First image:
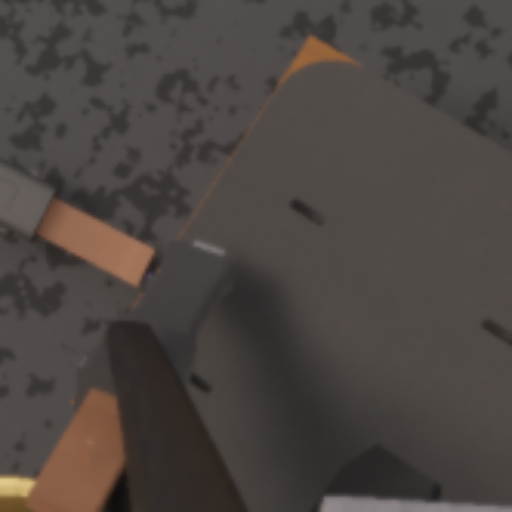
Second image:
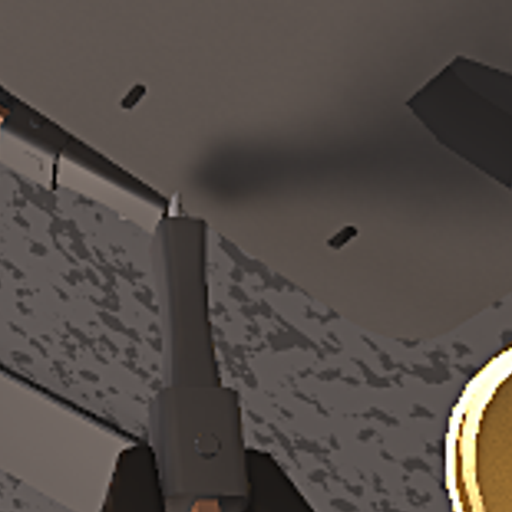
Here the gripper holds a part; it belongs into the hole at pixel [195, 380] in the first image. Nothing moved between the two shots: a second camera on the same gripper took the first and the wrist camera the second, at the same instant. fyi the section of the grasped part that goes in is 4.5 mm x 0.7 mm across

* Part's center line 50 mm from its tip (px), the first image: [79, 475]
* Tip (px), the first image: [210, 247]
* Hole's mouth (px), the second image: [342, 237]
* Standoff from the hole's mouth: 2.9 mm
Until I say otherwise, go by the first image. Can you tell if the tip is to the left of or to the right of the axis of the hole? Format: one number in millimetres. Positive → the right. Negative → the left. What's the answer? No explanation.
2.4
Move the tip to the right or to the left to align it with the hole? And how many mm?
Left, 2.4 mm
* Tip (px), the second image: [174, 201]
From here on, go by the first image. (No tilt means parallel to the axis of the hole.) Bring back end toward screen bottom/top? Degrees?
Toward screen top, 25°
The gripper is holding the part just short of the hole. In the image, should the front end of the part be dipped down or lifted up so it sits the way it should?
down
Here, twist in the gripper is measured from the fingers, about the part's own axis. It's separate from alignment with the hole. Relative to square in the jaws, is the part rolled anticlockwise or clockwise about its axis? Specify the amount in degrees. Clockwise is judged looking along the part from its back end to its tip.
0°
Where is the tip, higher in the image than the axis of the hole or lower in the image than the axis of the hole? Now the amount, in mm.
Higher, 18.7 mm
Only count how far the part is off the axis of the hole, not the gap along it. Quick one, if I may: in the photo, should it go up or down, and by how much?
Down, 18.7 mm
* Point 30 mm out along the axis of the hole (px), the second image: [244, 447]
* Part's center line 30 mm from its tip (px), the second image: [195, 447]
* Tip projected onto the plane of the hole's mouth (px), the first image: [211, 245]
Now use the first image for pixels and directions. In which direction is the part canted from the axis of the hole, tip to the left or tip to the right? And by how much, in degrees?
Right, 13°
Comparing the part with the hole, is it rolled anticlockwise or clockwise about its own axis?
Anticlockwise
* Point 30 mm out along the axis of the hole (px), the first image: [175, 425]
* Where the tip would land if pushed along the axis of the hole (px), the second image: [183, 184]
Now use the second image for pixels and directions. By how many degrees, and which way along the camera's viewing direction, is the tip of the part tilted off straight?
4° toward the camera
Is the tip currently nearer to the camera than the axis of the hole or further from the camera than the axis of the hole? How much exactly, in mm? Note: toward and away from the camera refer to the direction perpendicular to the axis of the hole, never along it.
Further, 4.1 mm
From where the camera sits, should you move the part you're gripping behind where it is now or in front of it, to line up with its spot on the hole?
In front
